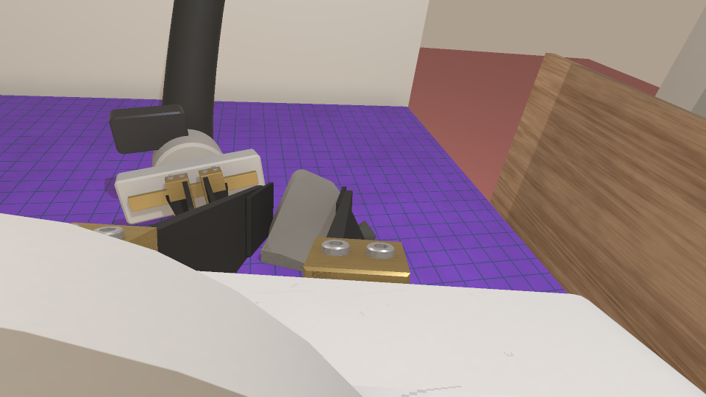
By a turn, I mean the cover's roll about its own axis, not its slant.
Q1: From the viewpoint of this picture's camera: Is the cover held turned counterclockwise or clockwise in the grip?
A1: clockwise
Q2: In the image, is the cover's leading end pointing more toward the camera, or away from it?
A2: away
